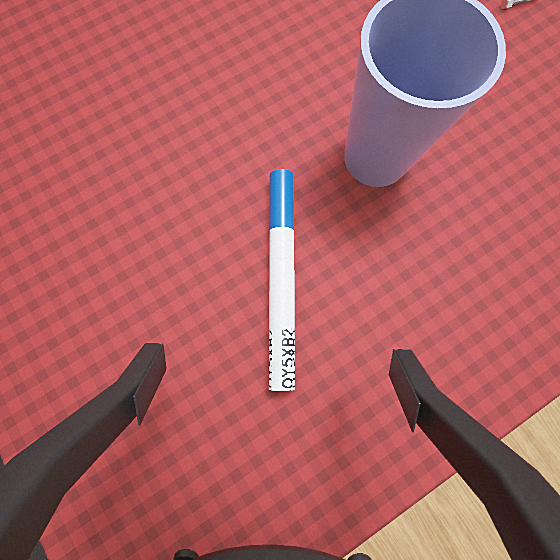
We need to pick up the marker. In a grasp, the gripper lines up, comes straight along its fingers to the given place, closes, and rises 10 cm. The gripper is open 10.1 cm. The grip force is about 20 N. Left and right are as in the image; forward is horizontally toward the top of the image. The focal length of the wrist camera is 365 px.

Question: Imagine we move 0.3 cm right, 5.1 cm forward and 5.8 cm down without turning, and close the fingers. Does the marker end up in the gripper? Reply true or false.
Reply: true
